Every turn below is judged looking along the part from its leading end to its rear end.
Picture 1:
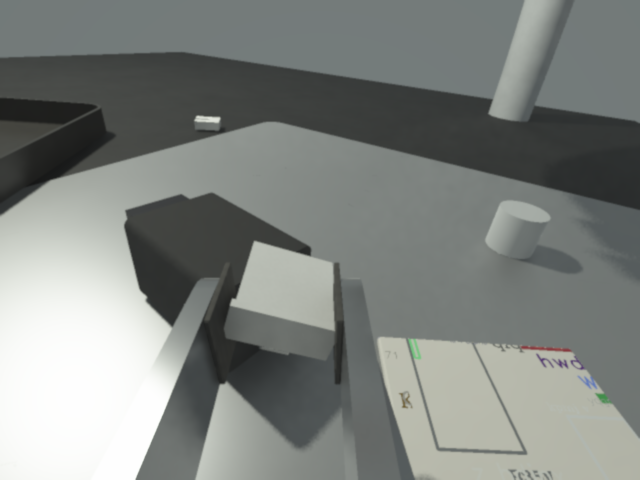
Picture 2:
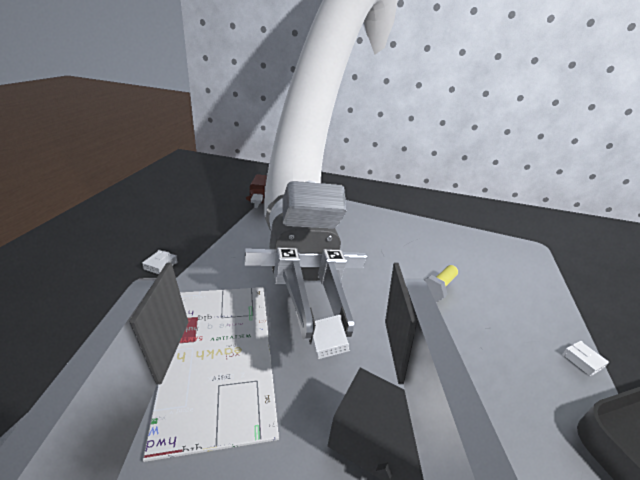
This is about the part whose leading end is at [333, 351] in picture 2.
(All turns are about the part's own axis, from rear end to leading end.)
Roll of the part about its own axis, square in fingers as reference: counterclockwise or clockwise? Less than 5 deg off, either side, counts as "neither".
counterclockwise
